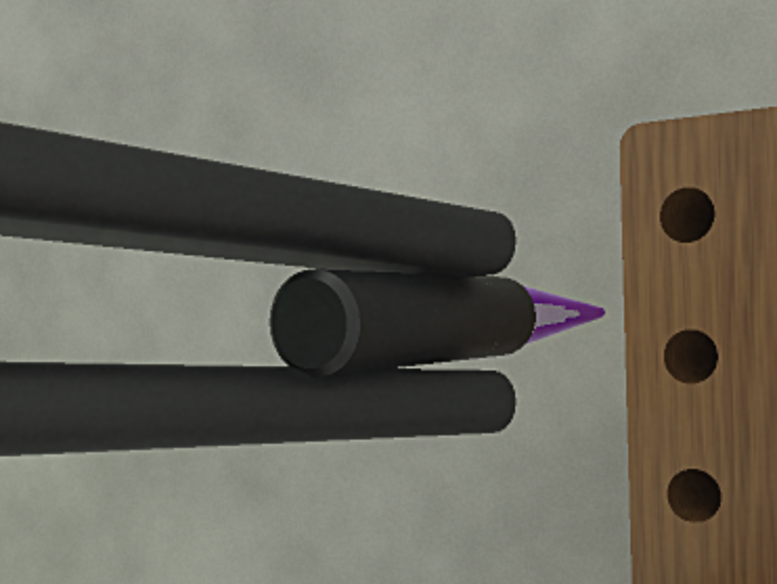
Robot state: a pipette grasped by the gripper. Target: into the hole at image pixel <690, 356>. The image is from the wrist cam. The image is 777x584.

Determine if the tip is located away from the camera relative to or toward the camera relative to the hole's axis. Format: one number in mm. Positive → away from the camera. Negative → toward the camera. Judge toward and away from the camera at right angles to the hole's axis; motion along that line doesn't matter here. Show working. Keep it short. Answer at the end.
Tip at (599, 312), hole at (690, 356)
Gap along the axis ≈ 22.6 mm
Pushed straight in, it lands at (635, 311)
Its miss has a component of 49.9 px away from the camera
Scale that way ≈ 4.9 px/mm
Offset = 49.9 / 4.9 = 10.2 mm
=> +10.2
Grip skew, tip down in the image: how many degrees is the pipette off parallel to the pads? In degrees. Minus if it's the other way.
-4
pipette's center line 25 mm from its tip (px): (550, 314)
